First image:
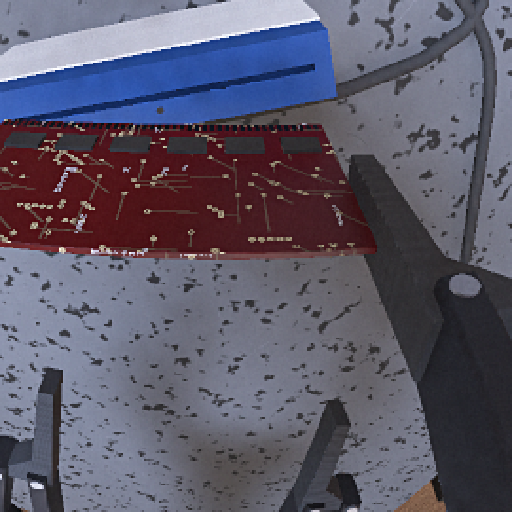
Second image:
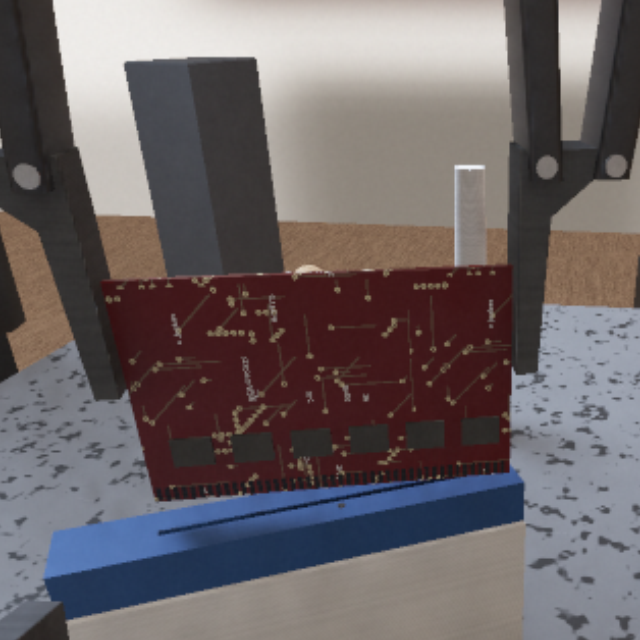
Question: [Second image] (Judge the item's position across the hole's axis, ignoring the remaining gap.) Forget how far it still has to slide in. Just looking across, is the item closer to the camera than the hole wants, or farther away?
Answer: closer

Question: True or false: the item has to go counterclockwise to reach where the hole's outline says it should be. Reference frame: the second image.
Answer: True.
